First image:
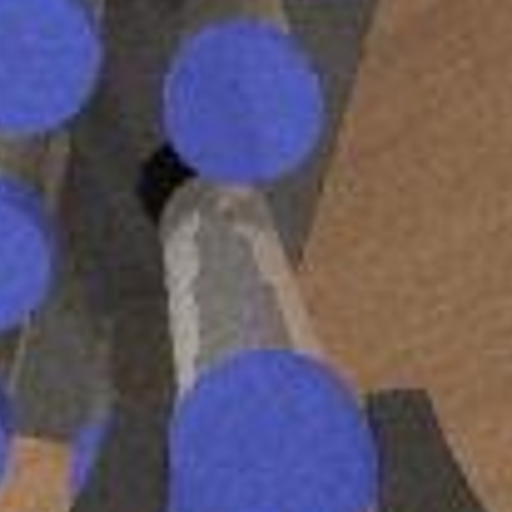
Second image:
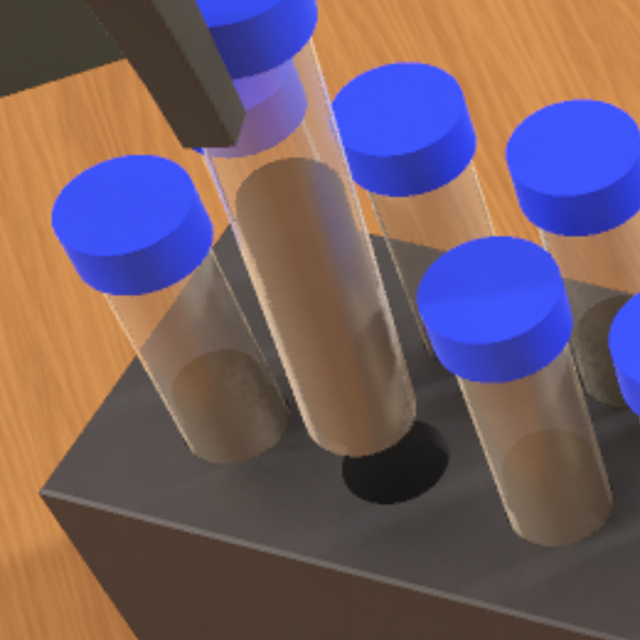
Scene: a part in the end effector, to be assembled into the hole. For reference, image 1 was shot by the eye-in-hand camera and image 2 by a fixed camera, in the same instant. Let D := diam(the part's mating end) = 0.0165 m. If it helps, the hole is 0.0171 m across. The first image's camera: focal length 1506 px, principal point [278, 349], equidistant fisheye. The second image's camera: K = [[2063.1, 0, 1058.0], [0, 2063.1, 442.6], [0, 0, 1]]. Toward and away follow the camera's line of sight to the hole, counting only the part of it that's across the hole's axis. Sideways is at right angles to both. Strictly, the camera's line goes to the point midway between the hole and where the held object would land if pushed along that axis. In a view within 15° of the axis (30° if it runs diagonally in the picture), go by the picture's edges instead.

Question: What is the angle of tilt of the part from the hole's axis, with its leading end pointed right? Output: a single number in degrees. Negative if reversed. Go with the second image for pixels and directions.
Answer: -3
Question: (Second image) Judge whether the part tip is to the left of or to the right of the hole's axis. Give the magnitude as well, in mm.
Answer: Left, 1.9 mm
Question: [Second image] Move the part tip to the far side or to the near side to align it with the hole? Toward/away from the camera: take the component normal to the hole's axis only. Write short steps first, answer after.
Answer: The second image: leading end at [362, 414], hole at [395, 461]
The first image: leading end at [215, 223], hole at [189, 187]
Let g be the gap along the axis, d the offset away from the second image's camera, and s the offset to the right in the second image
s ≈ -1.9 mm
In the second image it looks 8.4 mm out along the axis: 0.64 g + 0.77 d = 8.4
In the first image it looks 4.0 mm across the axis (right is positive): -0.85 d - 0.52 s = 4.0
Solving: g = 17.4 mm, d = -3.5 mm
Answer: Far side
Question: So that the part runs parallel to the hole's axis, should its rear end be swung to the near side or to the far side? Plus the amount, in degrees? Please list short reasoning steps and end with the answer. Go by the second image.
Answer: If it were straight, the part would be seen about 41° from end-on
It's seen about 36° from end-on
Its rear end leans 41 - 36 = 5° to the near side, so its leading end points to the far side
Answer: Far side, 5 degrees
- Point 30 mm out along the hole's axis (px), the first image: [188, 253]
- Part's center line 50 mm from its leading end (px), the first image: [240, 329]
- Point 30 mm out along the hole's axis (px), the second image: [345, 343]
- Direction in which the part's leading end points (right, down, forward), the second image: [-0.10, 0.55, 0.83]
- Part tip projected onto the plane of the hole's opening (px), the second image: [391, 481]
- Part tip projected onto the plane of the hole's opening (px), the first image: [214, 186]
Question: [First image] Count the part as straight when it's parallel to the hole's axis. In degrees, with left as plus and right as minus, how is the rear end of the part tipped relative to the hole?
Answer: -3°
